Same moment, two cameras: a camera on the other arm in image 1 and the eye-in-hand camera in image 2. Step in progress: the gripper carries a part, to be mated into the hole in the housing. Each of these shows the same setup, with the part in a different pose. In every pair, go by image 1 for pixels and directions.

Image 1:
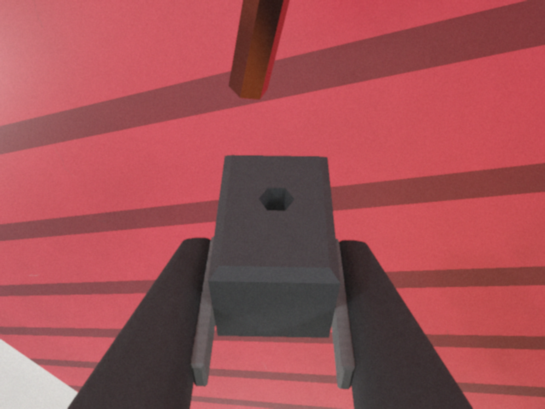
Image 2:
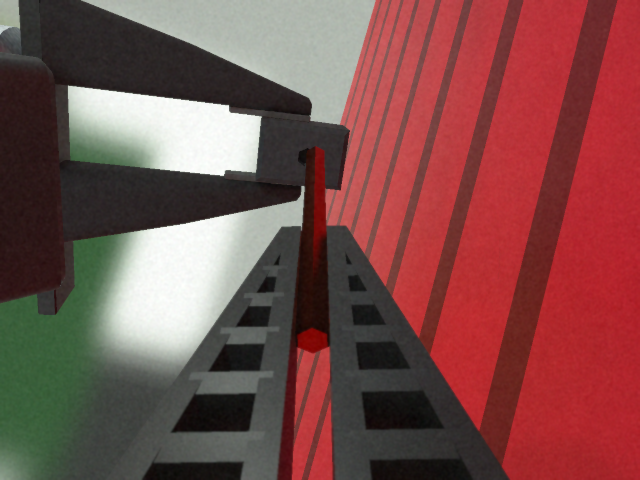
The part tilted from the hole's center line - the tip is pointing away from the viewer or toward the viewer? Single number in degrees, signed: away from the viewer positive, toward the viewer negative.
3.6

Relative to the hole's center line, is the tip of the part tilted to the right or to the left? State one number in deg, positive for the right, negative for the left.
-11.8

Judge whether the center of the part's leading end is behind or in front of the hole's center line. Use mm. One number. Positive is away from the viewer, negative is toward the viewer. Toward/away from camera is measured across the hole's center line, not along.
1.0

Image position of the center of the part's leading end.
(247, 89)

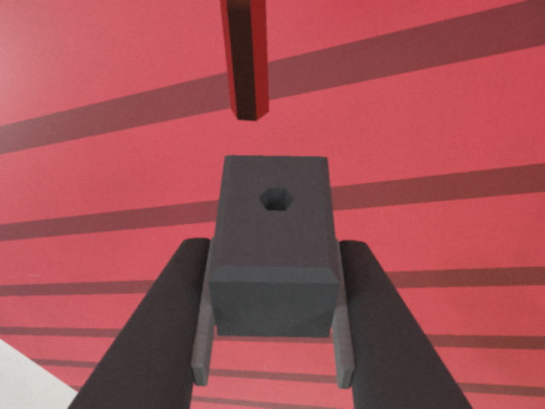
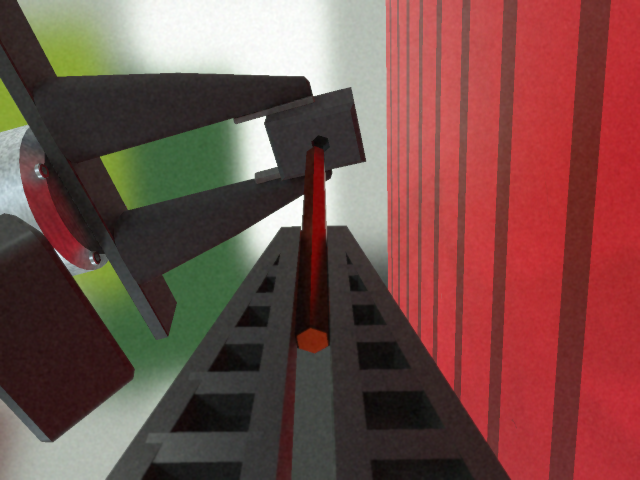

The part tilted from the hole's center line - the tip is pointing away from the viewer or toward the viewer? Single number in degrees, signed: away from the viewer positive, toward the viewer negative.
-0.9

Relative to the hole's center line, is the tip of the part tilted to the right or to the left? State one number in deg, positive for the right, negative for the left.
1.5

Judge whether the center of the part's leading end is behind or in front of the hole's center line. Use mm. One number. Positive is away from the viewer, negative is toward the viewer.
-0.2

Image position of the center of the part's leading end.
(250, 112)

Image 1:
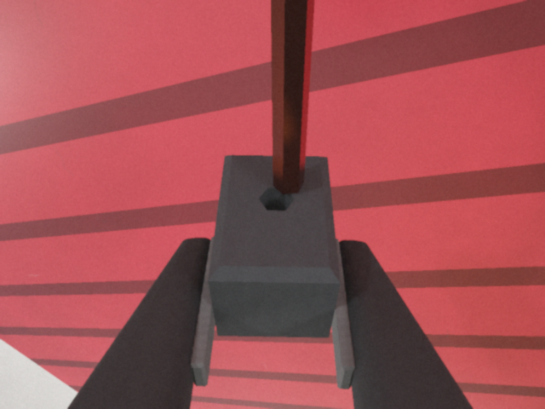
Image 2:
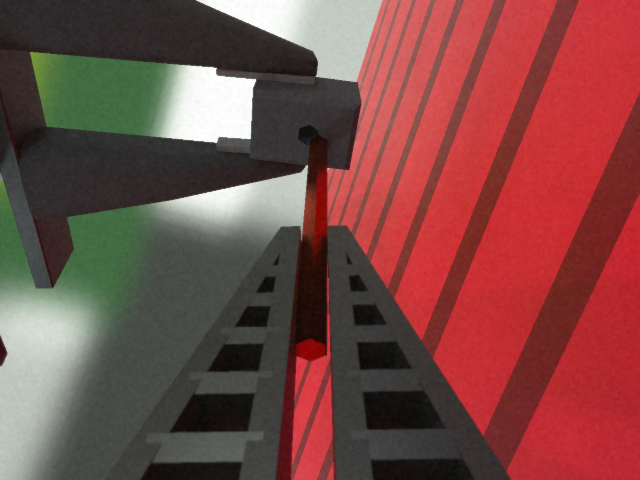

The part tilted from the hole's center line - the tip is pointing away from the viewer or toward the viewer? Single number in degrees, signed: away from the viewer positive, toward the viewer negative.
0.5

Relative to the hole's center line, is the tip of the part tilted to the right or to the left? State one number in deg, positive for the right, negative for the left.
0.9

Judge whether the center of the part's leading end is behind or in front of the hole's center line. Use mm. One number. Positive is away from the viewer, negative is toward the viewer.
3.4

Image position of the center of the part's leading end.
(288, 185)

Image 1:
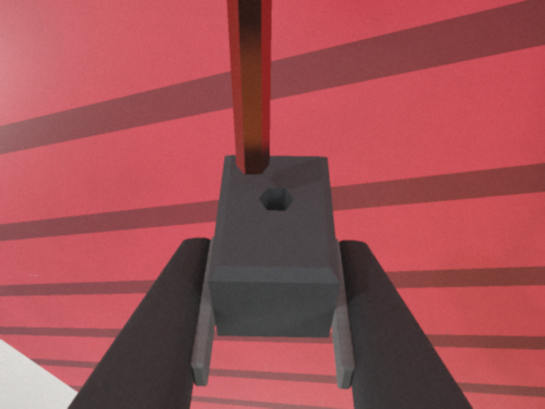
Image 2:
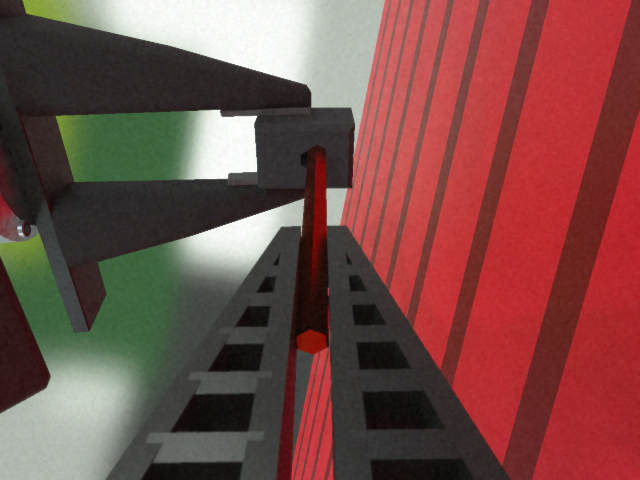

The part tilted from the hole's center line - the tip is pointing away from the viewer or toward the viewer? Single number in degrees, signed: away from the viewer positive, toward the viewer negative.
0.5

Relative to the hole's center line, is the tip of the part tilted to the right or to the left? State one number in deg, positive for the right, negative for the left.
-0.5

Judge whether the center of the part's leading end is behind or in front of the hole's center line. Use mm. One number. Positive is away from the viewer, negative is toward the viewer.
2.5

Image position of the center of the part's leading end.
(253, 166)

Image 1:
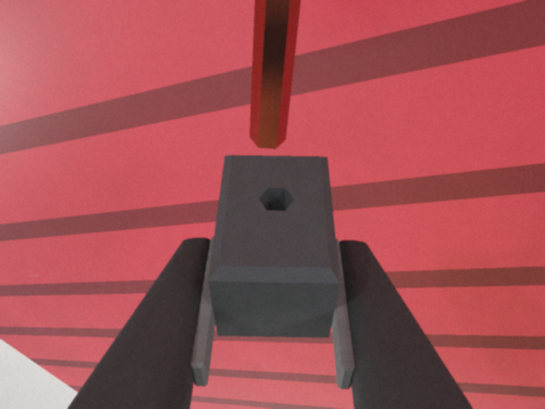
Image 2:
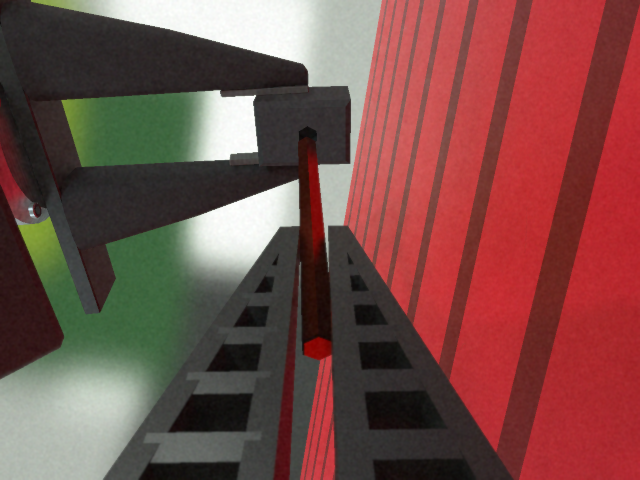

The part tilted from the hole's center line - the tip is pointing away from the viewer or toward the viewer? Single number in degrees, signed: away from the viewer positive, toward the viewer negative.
-2.4

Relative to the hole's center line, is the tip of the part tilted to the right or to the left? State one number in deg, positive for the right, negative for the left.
-3.5

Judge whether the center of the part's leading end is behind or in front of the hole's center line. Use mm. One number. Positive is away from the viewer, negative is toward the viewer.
0.1

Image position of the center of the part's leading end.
(267, 140)
